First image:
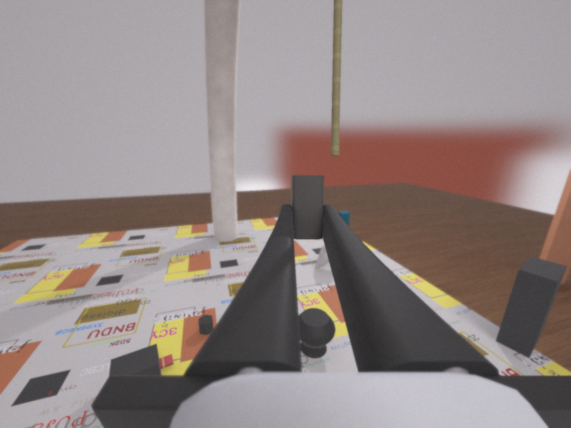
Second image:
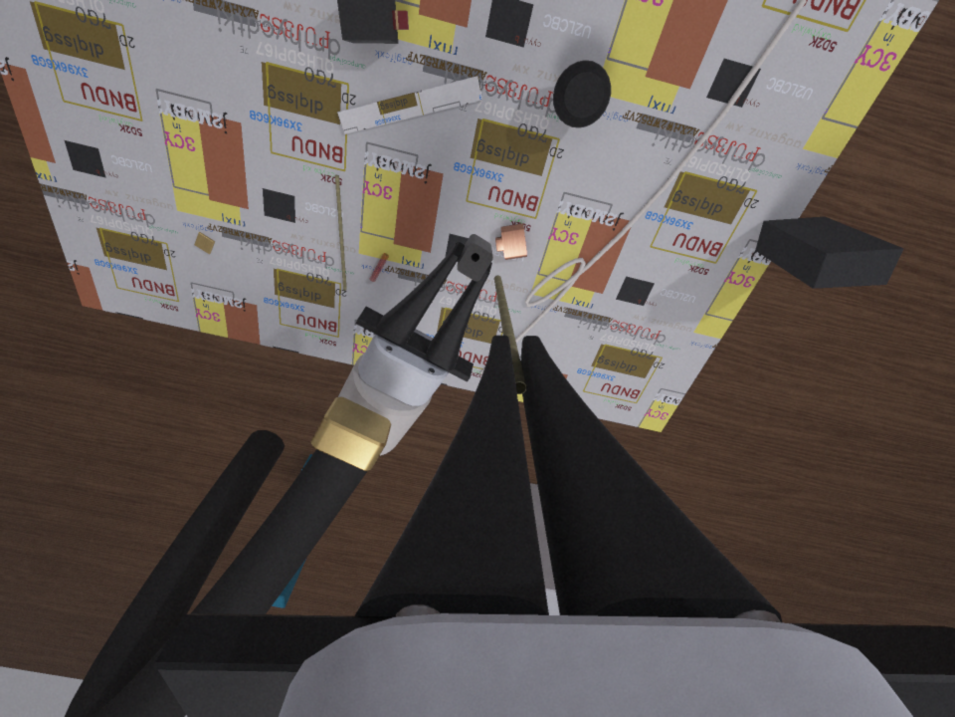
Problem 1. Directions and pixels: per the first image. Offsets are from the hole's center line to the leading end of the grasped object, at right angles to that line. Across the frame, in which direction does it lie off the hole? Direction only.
right
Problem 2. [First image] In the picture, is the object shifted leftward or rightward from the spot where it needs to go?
It's shifted rightward.
